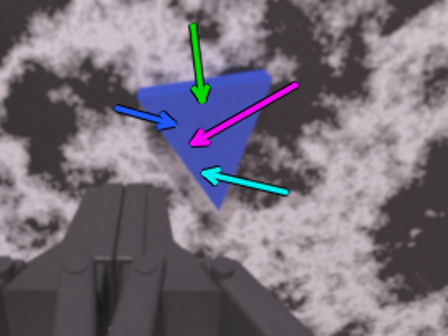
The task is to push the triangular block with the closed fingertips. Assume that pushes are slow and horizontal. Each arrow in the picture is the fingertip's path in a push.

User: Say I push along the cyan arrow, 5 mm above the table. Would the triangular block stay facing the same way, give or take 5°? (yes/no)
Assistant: no
